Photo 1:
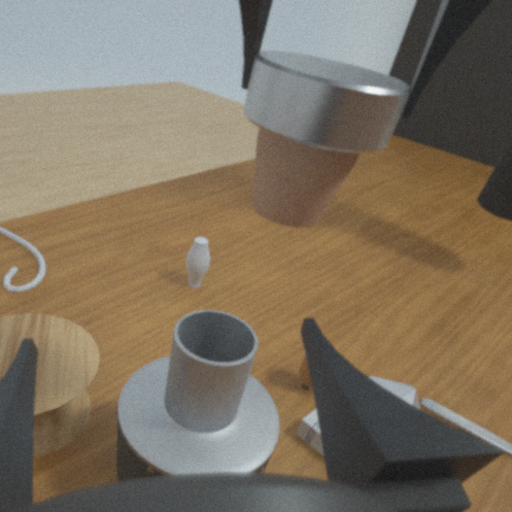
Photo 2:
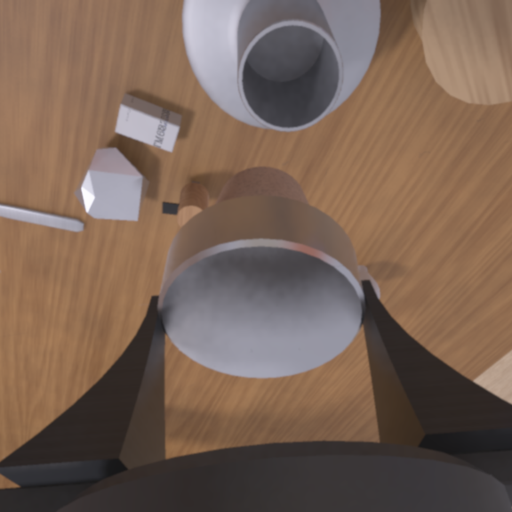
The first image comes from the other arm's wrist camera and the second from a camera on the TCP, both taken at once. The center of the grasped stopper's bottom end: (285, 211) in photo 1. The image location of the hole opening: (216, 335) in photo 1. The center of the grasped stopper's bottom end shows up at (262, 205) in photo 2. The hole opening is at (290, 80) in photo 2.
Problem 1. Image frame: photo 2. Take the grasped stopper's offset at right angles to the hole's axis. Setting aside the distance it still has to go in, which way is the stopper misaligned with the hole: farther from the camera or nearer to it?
Farther

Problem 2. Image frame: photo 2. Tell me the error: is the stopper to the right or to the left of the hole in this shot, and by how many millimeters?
To the left, 13.8 millimeters

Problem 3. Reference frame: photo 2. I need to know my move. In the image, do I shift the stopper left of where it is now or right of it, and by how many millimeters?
Right of it, 13.8 mm

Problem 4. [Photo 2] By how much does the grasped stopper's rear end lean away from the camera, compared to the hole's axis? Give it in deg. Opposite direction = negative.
1

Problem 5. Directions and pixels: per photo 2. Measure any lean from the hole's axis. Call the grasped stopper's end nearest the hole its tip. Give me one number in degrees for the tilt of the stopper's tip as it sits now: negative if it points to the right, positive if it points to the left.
-2°

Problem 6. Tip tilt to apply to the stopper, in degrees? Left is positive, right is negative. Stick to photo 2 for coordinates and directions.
+2°

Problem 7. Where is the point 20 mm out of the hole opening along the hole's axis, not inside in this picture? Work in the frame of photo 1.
(224, 298)

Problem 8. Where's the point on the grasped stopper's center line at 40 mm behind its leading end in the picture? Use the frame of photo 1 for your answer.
(326, 88)

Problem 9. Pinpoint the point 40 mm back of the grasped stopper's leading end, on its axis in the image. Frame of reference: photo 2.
(262, 305)

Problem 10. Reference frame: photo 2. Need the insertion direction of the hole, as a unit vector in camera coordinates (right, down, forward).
[-0.05, -0.74, 0.67]

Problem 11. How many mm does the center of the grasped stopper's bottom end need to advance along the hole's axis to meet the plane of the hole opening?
55.6 mm

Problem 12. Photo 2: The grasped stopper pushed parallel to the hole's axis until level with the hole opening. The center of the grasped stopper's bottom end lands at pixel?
(257, 119)

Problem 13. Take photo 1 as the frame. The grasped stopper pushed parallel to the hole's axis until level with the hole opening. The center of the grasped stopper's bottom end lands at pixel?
(251, 327)
